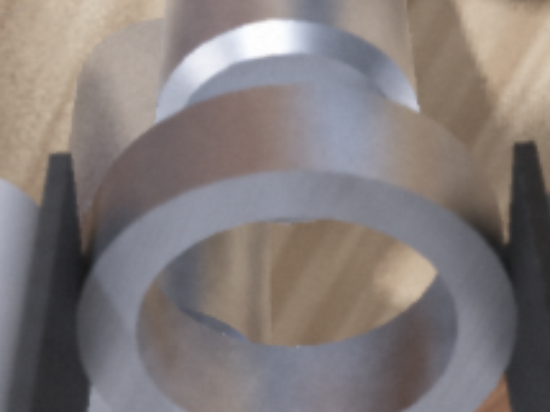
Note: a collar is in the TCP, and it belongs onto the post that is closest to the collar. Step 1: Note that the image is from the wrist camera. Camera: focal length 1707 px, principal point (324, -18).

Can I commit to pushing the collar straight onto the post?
Yes. It's lined up and straight, so push it straight on.
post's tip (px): (287, 140)
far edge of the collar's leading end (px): (297, 381)
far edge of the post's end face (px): (289, 222)
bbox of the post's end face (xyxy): [175, 52, 399, 222]
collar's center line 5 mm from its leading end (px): (296, 298)
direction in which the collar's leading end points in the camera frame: [-0.03, -0.58, 0.81]

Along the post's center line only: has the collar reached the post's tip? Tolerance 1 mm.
no
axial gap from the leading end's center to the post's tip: 0.98 cm
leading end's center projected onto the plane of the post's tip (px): (292, 140)
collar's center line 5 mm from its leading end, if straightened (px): (296, 298)
